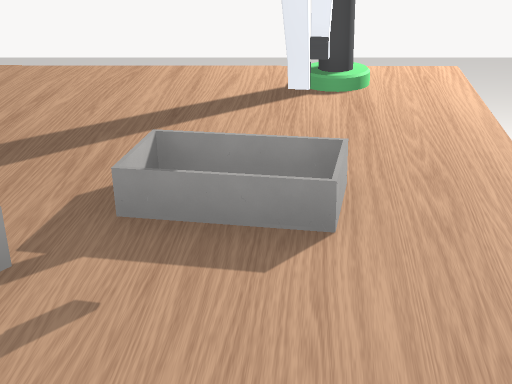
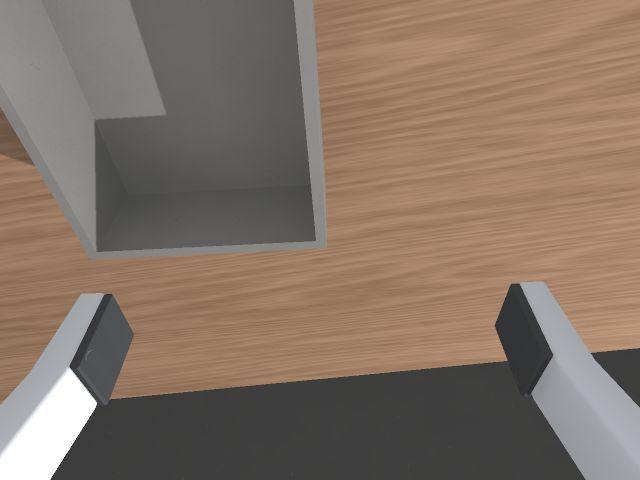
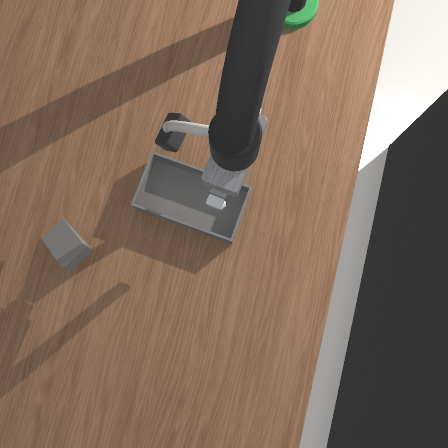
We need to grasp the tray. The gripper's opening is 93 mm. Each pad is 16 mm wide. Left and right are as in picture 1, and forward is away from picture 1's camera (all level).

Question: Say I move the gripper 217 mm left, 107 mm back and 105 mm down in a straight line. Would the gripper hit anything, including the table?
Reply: Yes.
